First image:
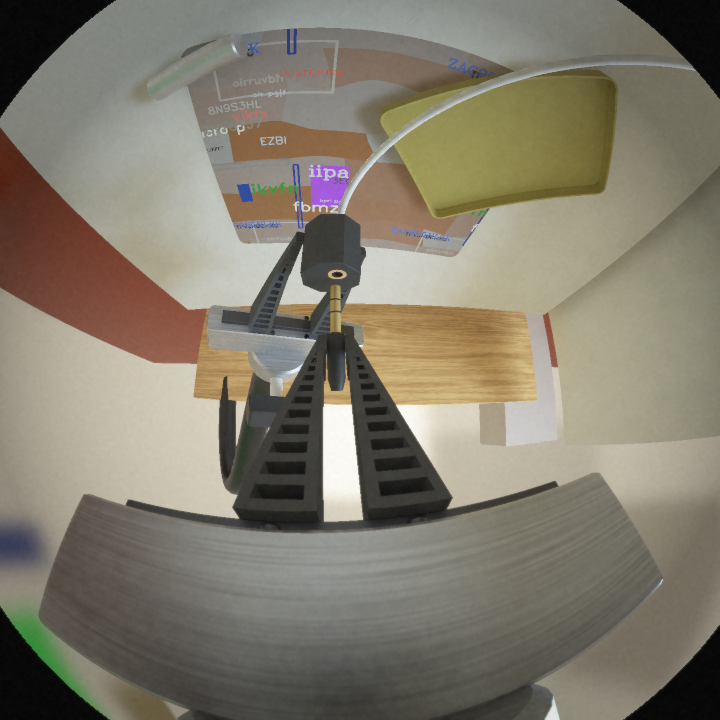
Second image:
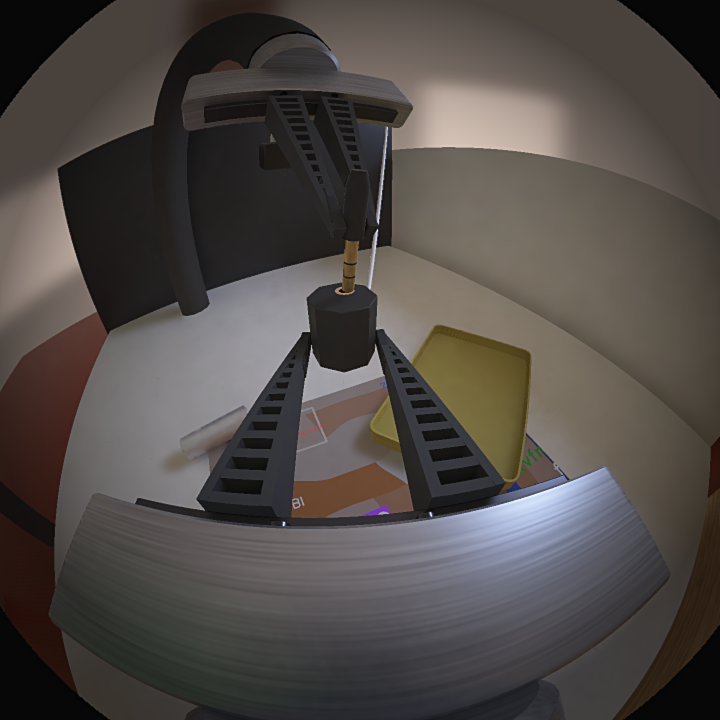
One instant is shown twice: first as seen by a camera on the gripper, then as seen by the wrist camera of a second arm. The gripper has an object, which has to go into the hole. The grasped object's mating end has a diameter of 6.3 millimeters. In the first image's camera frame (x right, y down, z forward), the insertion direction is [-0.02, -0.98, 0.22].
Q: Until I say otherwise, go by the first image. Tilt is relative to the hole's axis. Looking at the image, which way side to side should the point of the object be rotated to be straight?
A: Right
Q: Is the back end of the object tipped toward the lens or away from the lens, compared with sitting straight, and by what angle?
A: Away from the lens, 9°
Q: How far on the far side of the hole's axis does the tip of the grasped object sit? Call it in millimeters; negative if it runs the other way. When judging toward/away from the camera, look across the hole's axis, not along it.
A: 7
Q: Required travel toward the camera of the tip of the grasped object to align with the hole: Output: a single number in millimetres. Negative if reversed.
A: 7
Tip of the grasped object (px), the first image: (335, 285)
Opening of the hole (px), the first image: (337, 274)
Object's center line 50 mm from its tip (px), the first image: (336, 369)
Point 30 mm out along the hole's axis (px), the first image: (336, 322)
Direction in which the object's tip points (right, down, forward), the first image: [-0.03, -1.00, 0.07]
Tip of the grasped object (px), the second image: (347, 290)
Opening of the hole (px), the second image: (344, 290)
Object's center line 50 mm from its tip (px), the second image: (356, 196)
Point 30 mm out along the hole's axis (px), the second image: (343, 237)
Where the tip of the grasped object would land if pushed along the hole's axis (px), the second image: (347, 296)
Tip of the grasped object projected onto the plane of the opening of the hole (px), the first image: (335, 280)
